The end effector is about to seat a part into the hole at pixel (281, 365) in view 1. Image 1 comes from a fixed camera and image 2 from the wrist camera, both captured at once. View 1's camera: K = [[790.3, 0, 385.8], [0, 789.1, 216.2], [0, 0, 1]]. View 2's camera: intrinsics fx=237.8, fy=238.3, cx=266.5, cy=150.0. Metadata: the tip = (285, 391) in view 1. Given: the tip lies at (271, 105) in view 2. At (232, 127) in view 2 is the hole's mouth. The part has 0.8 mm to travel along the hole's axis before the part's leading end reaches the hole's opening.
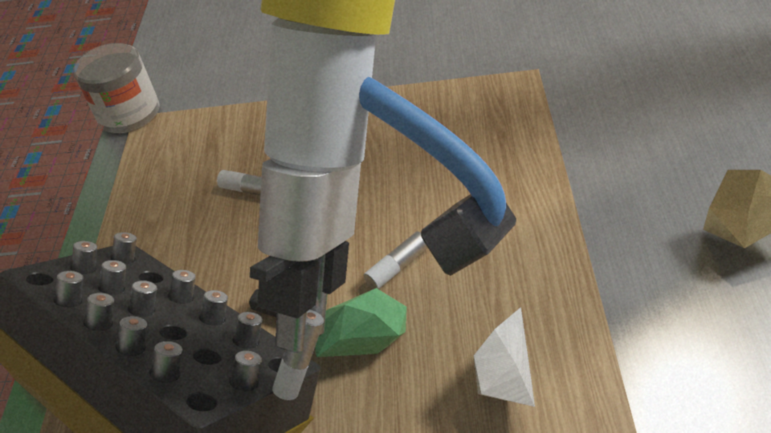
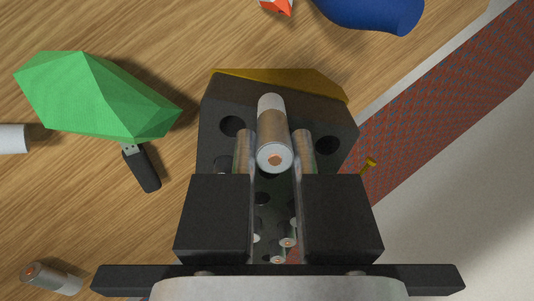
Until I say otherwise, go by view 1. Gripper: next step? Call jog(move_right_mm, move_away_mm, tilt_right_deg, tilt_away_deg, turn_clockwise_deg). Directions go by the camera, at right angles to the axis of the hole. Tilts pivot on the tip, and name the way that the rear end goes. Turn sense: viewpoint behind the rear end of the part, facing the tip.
jog(-5.0, 26.2, -5, 3, 0)
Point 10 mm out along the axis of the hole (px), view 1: (284, 350)
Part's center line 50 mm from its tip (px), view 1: (310, 316)
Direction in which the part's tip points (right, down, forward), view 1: [-0.32, 0.86, 0.39]
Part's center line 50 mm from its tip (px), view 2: (274, 159)
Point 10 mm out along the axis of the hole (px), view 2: (230, 137)
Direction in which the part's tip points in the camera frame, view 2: [-0.01, -0.55, 0.83]
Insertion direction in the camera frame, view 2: [0.00, -0.64, 0.77]
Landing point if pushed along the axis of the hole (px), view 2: (271, 104)
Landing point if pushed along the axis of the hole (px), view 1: (284, 392)
